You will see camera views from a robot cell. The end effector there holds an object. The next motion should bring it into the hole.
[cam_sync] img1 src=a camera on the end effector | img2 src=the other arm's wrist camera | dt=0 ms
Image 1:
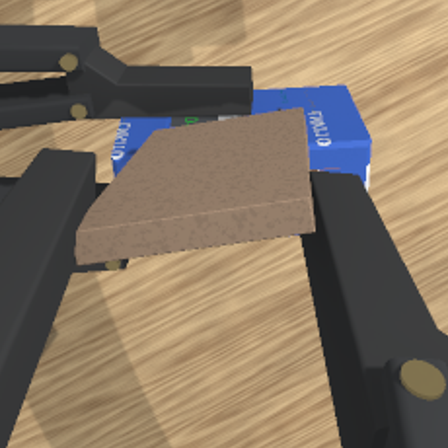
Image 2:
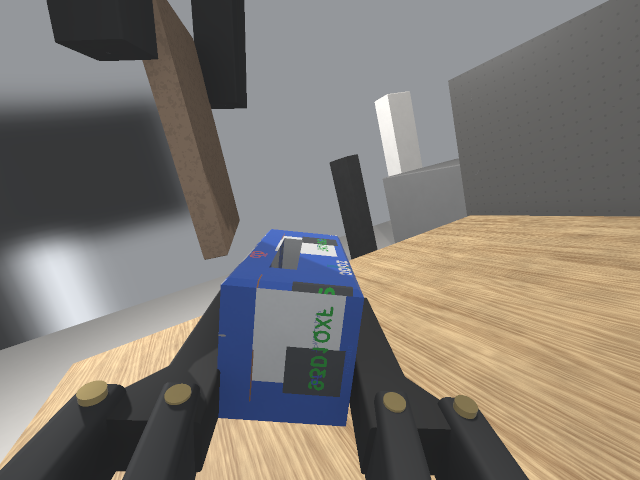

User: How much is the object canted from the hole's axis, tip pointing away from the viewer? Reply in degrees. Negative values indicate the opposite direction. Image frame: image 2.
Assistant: 5
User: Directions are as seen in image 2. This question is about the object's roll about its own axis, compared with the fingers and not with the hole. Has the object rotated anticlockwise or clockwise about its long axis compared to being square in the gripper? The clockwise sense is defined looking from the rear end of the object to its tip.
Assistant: Anticlockwise
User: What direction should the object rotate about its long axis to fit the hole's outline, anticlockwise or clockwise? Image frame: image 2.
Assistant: Clockwise
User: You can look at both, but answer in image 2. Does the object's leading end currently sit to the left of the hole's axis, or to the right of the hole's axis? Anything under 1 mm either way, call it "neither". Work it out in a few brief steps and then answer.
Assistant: Tip at (225, 236), hole at (289, 250)
Gap along the axis ≈ 2.4 mm
Pushed straight in, it lands at (225, 244)
Its miss has a component of 64.4 px to the left
Scale that way ≈ 3.31 px/mm
Offset = 64.4 / 3.31 = 19.5 mm
=> Left
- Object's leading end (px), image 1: (230, 129)
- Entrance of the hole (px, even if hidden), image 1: (232, 188)
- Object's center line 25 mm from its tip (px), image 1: (217, 162)
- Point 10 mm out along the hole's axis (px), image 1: (234, 212)
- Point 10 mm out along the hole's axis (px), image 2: (292, 219)
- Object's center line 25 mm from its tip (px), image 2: (202, 152)
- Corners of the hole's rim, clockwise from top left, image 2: (284, 238), (302, 239), (296, 269), (269, 267)
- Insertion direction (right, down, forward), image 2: [-0.11, 0.97, 0.20]
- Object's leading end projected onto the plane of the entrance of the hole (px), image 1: (229, 124)
